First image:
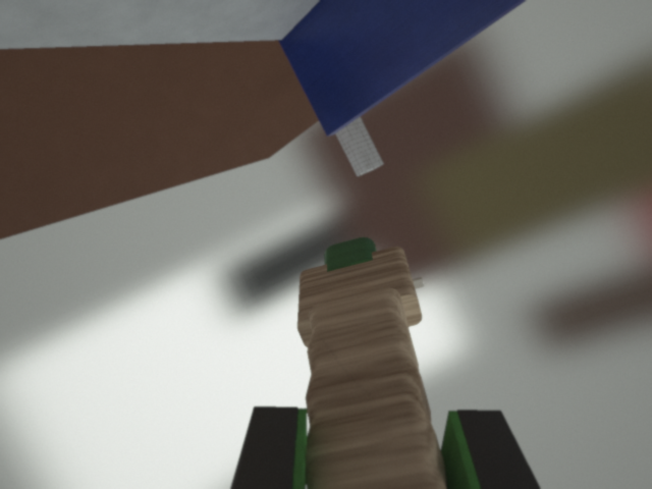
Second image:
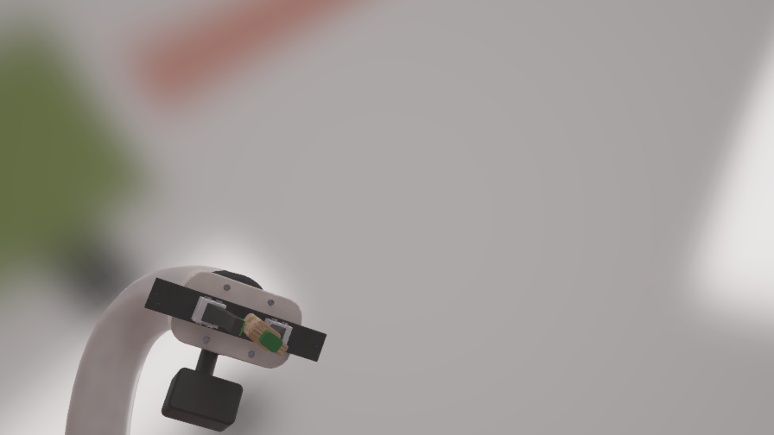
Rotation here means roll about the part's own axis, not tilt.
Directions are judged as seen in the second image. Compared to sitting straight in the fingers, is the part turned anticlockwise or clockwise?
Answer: clockwise
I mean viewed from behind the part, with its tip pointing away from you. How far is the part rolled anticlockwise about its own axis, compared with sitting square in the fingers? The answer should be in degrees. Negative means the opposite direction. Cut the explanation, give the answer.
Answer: 17.6
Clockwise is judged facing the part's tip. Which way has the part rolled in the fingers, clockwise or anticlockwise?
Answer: clockwise
